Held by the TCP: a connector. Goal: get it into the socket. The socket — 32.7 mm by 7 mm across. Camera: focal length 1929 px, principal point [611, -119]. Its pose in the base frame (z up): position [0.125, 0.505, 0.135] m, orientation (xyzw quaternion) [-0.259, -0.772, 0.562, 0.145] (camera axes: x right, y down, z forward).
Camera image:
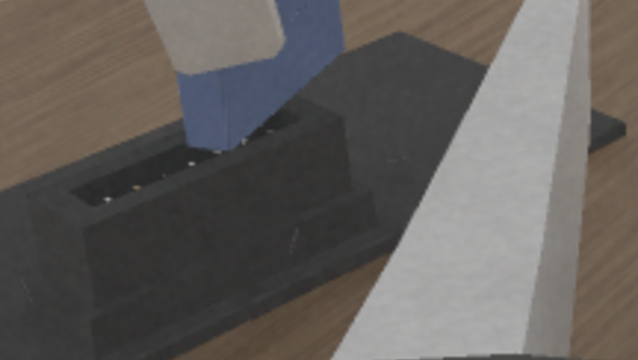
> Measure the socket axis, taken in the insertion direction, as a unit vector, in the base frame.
[0.00, 0.00, -1.00]

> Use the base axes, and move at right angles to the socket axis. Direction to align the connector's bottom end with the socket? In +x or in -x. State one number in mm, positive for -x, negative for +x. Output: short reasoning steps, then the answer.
Move right ≈ -11.6 mm, along [-0.94, 0.35, 0.00]
Move away from the camera ≈ -2.7 mm, along [-0.35, -0.94, 0.00]
x: -11.6 × -0.94 + -2.7 × -0.35 = 11.8 mm
Final answer: -11.8

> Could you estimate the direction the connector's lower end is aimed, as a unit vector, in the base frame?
[0.00, 0.00, -1.00]

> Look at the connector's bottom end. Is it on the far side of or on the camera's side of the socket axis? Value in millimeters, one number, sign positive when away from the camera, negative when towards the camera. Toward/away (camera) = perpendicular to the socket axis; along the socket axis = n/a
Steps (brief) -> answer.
Lower end at [270, 96], socket at [189, 153]
Gap along the axis ≈ 5.2 mm
Pushed straight in, it lands at [275, 130]
Its miss has a component of 8.7 px away from the camera
Scale that way ≈ 3.18 px/mm
Offset = 8.7 / 3.18 = 2.7 mm
Final answer: 2.7

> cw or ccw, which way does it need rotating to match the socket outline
cw

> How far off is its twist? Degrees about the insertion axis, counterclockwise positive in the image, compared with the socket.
+27

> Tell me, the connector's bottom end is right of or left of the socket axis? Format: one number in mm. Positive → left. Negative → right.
-11.6
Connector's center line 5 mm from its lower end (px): [265, 63]
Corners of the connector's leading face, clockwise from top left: [185, 148], [305, 46], [347, 50], [231, 153]
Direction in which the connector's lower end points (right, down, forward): [0.07, 0.94, 0.33]
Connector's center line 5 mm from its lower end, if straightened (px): [265, 63]
